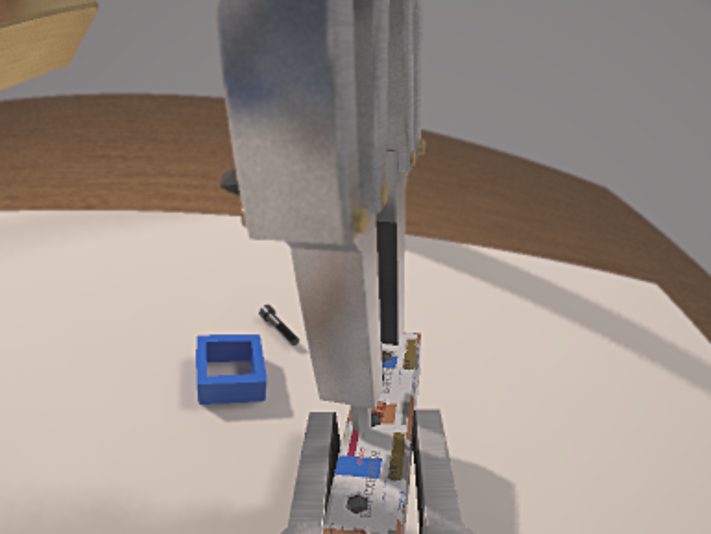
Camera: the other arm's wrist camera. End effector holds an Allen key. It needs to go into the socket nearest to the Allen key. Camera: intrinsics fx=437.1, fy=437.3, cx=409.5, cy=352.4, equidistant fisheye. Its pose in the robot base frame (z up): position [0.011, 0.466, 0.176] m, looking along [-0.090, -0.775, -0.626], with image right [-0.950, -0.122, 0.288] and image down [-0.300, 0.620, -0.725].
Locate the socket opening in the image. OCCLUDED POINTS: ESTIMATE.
[372, 418]

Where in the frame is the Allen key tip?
[362, 427]

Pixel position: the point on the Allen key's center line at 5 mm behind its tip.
[361, 416]

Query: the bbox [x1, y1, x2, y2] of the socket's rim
[362, 411, 381, 425]

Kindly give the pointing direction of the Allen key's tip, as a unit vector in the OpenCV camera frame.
[-0.03, 0.81, 0.59]

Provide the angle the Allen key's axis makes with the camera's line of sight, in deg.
44.1

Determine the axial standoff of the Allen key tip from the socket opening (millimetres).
3

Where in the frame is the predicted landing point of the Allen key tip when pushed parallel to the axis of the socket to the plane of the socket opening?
[362, 432]

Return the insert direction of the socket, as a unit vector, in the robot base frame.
[-0.28, -0.02, -0.96]

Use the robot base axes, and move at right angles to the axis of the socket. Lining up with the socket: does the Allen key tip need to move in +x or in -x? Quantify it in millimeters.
2 mm -x

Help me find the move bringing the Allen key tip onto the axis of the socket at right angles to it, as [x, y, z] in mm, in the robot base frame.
[-1.9, -6.9, 0.7]

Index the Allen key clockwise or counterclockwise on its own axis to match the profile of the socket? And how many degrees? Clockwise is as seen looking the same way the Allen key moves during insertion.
Unclear from this view: somewhere between 4.0° clockwise and 27.0° counterclockwise. A closer look or another angle would help.

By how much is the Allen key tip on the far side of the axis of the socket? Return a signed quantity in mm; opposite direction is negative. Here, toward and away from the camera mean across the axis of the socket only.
-6

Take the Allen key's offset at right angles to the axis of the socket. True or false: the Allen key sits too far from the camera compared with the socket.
False

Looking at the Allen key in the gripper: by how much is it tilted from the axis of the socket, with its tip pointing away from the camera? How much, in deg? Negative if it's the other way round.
-3.3

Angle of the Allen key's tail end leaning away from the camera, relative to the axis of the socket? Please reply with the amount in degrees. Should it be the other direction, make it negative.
3.3

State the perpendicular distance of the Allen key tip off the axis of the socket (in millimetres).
7

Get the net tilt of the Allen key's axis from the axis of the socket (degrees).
3.7
